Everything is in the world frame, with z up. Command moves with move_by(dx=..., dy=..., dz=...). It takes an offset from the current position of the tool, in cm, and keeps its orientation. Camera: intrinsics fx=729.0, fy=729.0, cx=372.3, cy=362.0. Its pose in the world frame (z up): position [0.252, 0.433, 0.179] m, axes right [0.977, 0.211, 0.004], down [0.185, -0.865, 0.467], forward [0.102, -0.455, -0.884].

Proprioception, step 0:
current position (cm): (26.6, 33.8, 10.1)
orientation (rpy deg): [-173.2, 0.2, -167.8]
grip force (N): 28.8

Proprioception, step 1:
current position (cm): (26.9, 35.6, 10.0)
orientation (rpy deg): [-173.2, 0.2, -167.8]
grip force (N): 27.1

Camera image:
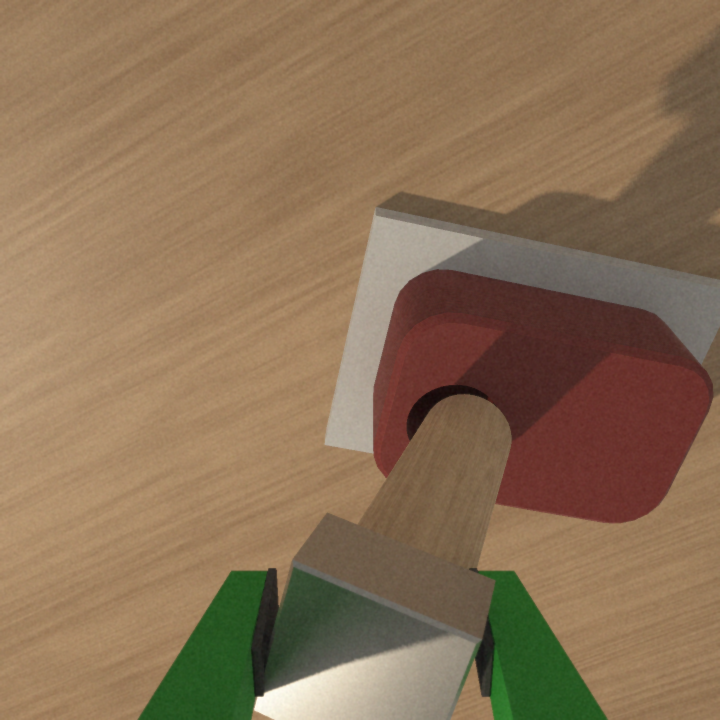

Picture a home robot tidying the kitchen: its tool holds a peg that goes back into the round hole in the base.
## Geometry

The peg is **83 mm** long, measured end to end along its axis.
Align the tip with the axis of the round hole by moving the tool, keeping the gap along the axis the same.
move_by(dx=-0.2, dy=-0.1, dz=0.0)
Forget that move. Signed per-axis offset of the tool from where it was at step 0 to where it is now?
(0.3, 1.8, -0.1)
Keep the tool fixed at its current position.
move_by(dx=0.0, dy=0.0, dz=0.0)
